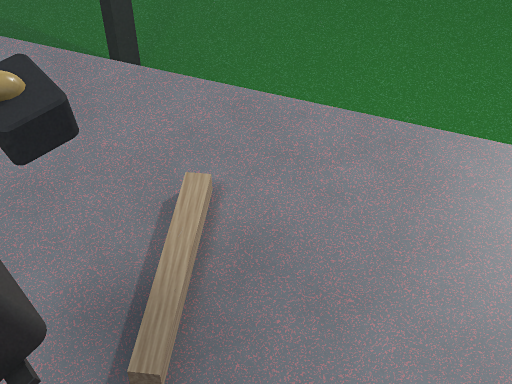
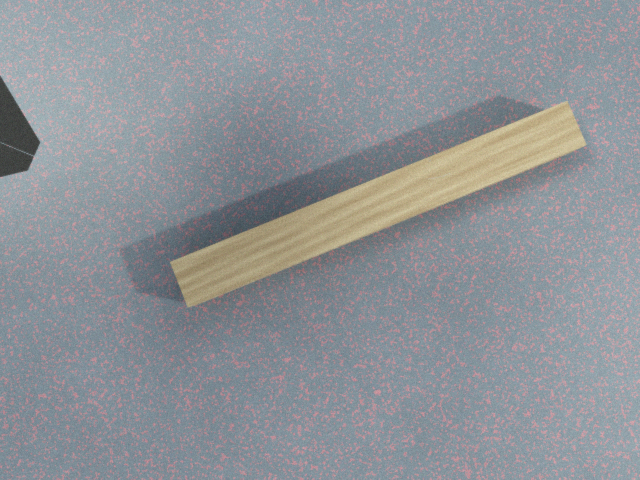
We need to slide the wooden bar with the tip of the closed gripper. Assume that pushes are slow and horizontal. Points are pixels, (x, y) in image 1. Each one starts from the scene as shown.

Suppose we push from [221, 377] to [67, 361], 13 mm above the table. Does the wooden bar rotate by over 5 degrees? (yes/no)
yes

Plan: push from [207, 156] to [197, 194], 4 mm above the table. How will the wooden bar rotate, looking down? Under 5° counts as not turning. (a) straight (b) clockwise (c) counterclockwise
a

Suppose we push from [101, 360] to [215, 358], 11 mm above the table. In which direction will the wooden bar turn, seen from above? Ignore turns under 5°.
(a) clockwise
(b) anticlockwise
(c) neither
b

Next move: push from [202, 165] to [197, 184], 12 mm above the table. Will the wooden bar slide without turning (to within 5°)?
Yes

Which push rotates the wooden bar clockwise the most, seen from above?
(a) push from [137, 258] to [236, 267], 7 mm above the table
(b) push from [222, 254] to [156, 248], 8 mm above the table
(a)
